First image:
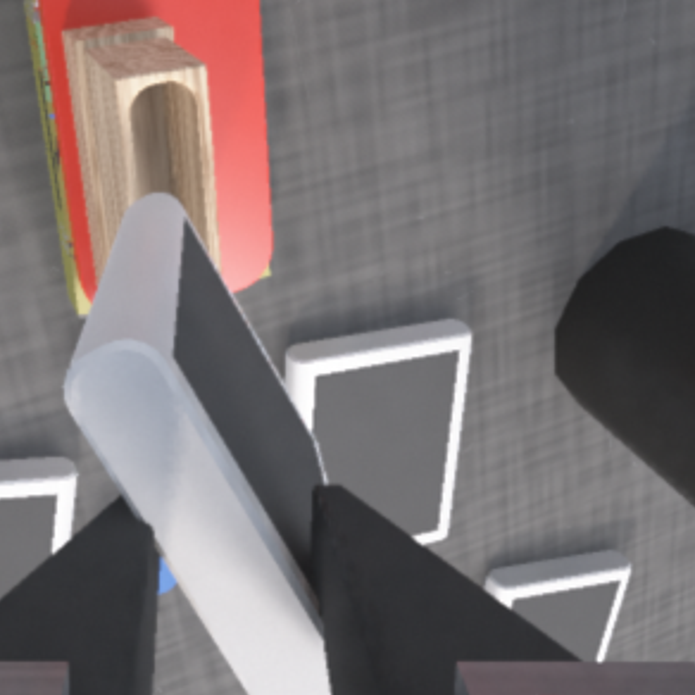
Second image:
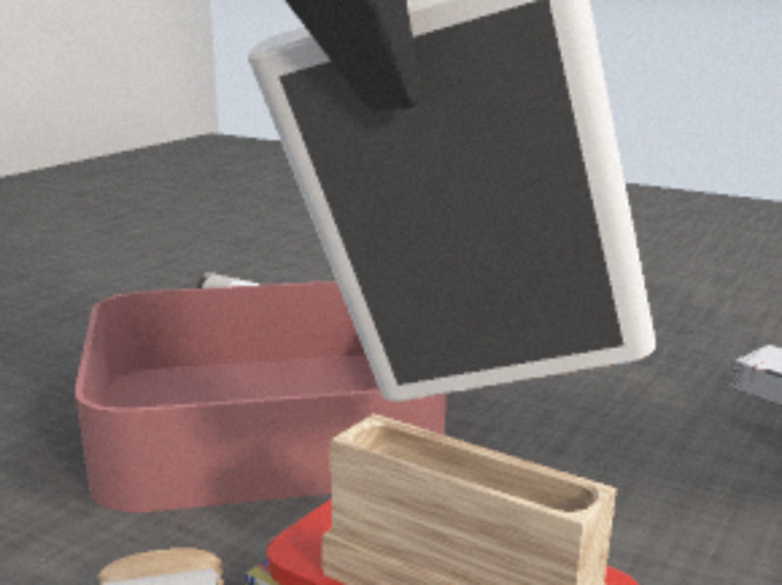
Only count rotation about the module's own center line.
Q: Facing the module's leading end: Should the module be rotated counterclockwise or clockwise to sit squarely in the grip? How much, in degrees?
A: Counterclockwise, 29 deg
